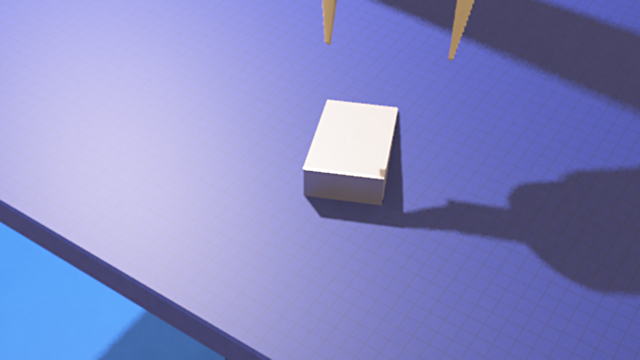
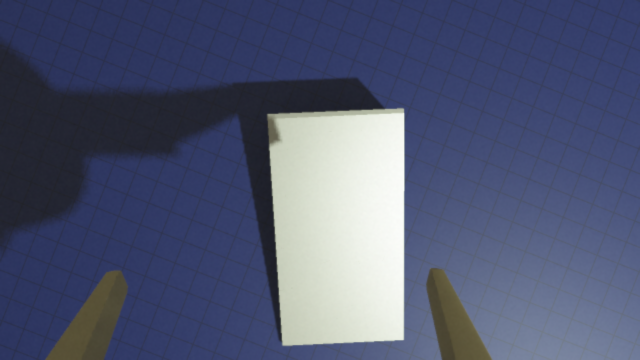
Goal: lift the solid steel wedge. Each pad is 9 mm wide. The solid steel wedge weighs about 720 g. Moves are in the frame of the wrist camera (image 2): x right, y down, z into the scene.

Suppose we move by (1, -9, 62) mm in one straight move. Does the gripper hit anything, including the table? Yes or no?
No

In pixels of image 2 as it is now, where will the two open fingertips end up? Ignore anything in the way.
(192, 224) and (394, 222)
